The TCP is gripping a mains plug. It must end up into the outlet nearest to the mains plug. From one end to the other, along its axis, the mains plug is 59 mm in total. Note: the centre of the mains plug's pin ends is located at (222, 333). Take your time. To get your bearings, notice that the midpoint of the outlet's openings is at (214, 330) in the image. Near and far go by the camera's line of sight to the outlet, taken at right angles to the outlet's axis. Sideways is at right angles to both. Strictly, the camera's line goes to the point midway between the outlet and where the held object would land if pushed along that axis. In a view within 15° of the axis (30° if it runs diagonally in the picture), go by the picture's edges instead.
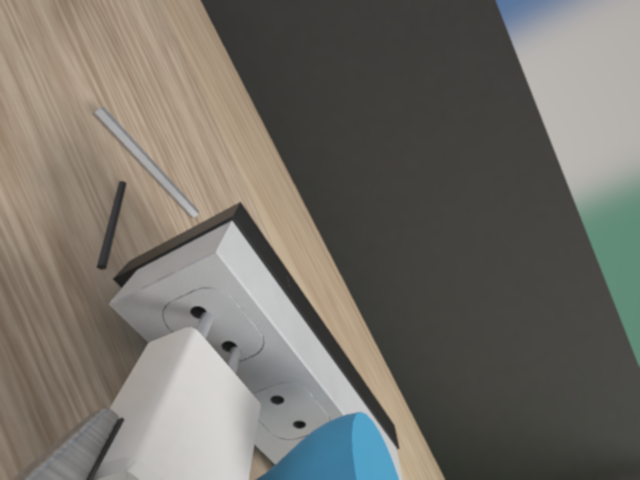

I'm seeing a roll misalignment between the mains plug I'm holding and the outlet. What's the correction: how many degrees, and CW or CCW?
2° CCW
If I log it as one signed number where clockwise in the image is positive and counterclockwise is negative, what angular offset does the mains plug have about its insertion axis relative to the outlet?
2°
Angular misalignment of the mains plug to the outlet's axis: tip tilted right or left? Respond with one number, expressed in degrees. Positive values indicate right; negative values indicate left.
0
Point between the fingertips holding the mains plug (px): (172, 468)
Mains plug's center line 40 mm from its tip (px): (186, 438)
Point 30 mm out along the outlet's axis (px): (187, 401)
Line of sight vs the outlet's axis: 45°
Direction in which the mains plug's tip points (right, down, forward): [0.00, -0.47, 0.88]
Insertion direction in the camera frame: [0.00, -0.47, 0.88]
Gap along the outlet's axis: 0.2 mm
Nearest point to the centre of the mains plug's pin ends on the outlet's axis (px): (214, 330)
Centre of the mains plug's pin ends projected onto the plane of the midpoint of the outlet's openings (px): (222, 333)
